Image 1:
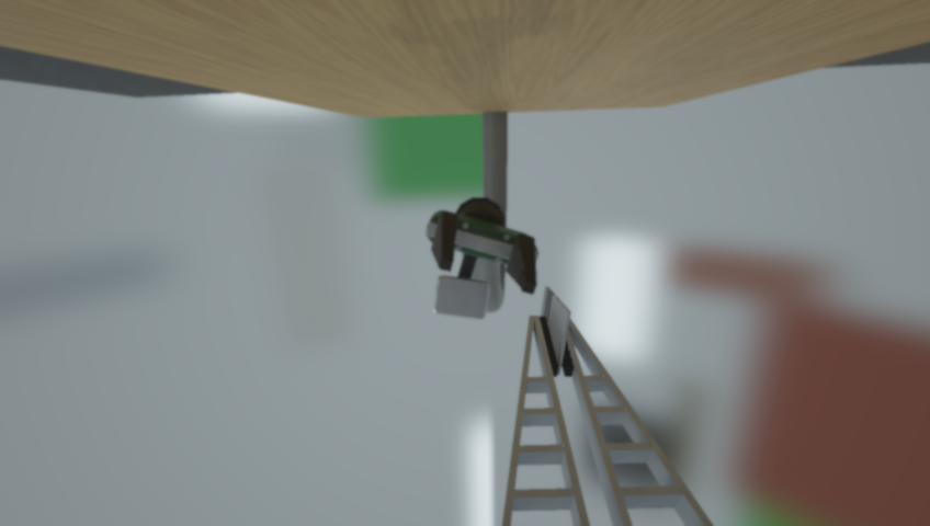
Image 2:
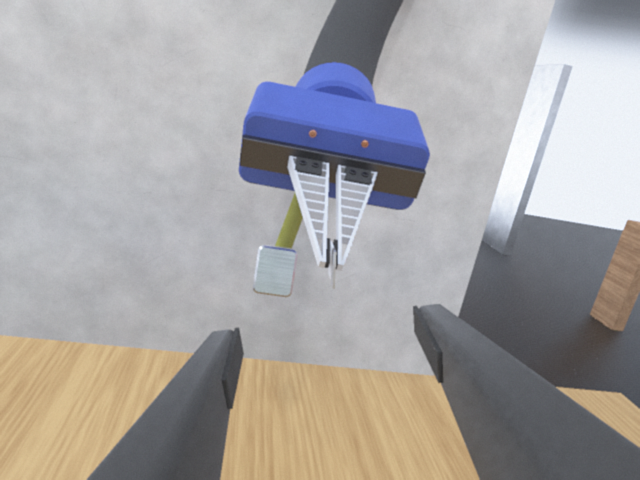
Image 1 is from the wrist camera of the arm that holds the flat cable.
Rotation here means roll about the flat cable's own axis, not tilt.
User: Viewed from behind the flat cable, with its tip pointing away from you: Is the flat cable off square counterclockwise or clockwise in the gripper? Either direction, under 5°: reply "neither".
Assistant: Clockwise
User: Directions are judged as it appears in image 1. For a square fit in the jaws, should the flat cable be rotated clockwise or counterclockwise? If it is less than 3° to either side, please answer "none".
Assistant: Counterclockwise
